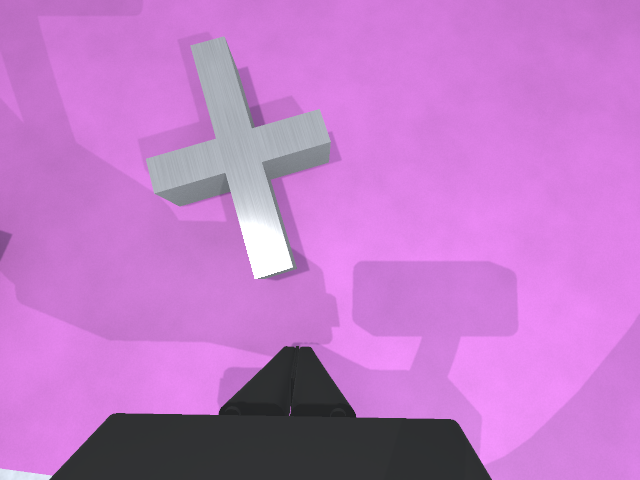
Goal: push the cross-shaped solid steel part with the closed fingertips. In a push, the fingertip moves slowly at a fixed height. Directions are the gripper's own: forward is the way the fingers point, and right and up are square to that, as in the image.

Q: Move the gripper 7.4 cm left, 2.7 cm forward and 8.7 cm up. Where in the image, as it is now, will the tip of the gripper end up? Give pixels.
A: [166, 181]

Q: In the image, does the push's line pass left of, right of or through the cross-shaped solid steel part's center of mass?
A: Left of it

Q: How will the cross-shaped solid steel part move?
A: It slides, and turns clockwise by about 15° (seen from above).
